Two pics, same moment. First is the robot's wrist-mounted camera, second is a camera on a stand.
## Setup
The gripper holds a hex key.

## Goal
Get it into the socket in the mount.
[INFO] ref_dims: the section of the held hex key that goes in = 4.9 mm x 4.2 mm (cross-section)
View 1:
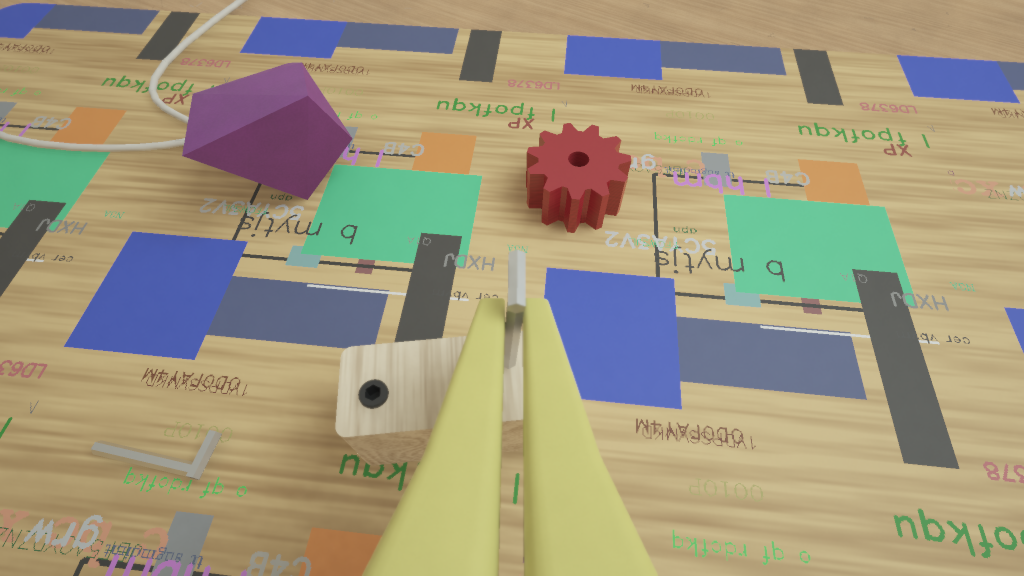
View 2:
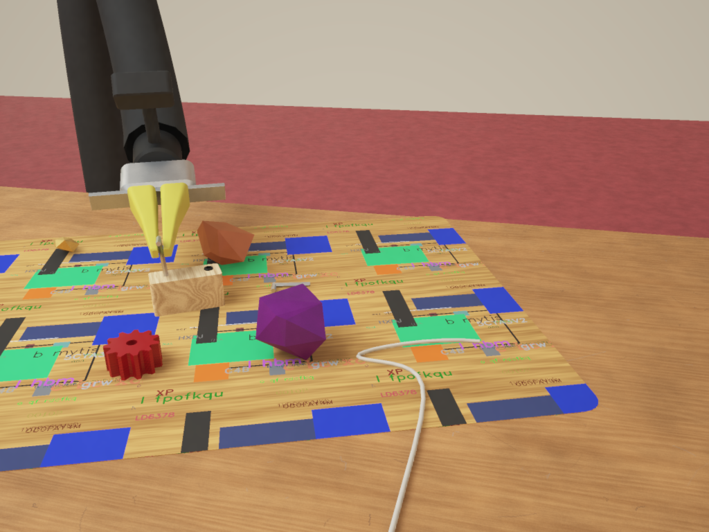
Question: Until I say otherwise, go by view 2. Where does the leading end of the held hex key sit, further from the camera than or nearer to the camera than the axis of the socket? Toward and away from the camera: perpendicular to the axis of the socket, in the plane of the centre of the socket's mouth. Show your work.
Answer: View 2: bottom at (166, 275), socket at (208, 267)
View 1: bottom at (508, 362), socket at (372, 392)
Let g be the gap along the axis, d the offset away from view 2's camera, and s the offset to the right in view 2
s ≈ -40.0 mm
In view 2 it looks -3.7 mm out along the axis: 0.92 g + 0.38 d + 0.01 s = -3.7
In view 1 it looks -14.8 mm out along the axis: 0.42 g - 0.73 d + 0.54 s = -14.8
Solving: g = 0.2 mm, d = -9.2 mm
Answer: Nearer

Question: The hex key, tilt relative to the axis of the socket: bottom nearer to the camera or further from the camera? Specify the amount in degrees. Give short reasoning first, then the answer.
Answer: If it were straight, the hex key would be seen about 67° from end-on
It's seen about 67° from end-on
Its top leans 67 - 67 = 0°
Answer: 0°
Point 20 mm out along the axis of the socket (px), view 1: (355, 365)
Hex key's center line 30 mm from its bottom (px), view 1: (514, 314)
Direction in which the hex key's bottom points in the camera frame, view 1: [-0.06, 0.52, 0.85]
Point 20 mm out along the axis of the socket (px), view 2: (206, 248)
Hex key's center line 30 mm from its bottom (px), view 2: (160, 246)
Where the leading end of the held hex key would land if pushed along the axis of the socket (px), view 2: (166, 275)
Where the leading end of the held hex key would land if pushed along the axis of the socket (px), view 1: (508, 362)

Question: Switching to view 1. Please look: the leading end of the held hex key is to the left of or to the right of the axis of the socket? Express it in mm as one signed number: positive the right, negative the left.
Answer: 40.7

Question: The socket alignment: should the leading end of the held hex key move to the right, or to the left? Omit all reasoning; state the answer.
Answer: Left
